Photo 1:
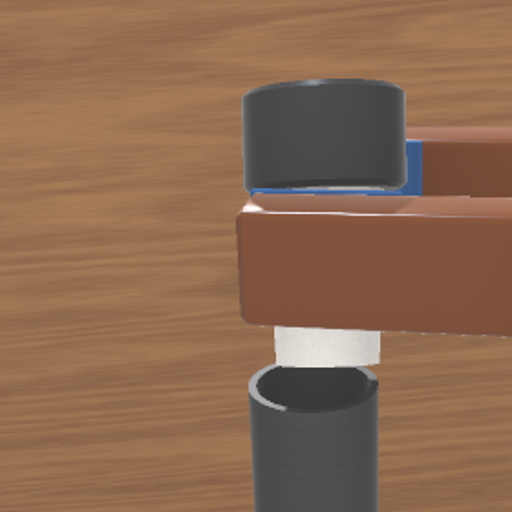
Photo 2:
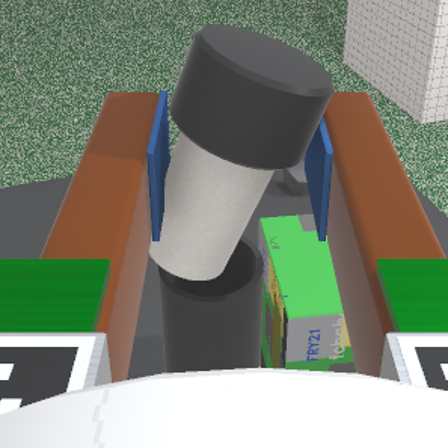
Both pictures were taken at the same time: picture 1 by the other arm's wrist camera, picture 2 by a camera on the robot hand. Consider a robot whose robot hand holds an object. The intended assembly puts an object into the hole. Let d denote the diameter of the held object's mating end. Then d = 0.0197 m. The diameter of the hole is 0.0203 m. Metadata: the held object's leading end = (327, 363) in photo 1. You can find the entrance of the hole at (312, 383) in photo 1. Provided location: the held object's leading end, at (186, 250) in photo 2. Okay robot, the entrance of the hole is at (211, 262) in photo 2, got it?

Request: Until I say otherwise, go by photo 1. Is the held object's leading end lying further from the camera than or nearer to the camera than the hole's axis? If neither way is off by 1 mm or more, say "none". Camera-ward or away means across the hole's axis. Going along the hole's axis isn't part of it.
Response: nearer
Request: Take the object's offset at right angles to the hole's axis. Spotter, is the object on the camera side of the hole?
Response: Yes
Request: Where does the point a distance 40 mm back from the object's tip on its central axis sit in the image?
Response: (323, 128)
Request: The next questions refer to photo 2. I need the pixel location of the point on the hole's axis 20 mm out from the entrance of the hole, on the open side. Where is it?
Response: (209, 186)
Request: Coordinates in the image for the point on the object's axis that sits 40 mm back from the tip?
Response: (255, 84)
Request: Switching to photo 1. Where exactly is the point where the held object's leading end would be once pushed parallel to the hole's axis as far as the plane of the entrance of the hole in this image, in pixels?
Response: (328, 397)
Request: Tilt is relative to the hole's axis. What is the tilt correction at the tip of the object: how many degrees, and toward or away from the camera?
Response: 21° away from the camera
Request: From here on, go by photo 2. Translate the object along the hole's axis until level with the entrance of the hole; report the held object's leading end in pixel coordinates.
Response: (187, 274)
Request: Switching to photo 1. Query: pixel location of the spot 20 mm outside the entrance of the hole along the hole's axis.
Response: (310, 278)
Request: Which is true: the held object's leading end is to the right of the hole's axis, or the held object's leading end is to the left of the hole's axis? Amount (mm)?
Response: right, 3 mm
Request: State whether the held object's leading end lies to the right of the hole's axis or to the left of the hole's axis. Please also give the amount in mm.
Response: right, 3 mm
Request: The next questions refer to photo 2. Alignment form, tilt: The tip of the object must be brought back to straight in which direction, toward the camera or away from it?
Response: The tip must be brought back 2° away from the camera.
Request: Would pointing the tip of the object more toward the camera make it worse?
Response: Yes
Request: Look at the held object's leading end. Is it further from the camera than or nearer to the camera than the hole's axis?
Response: nearer
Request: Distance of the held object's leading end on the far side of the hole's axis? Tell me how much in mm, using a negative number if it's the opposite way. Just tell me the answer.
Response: -3
